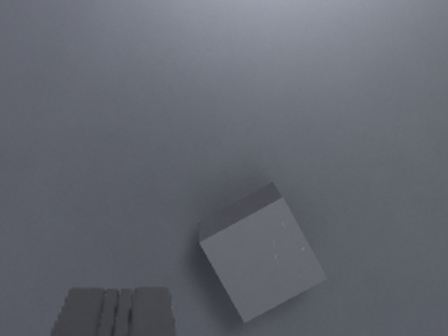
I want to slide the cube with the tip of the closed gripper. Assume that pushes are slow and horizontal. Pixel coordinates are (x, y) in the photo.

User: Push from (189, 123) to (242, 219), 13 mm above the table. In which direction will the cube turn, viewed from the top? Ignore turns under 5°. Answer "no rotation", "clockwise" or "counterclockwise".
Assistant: no rotation
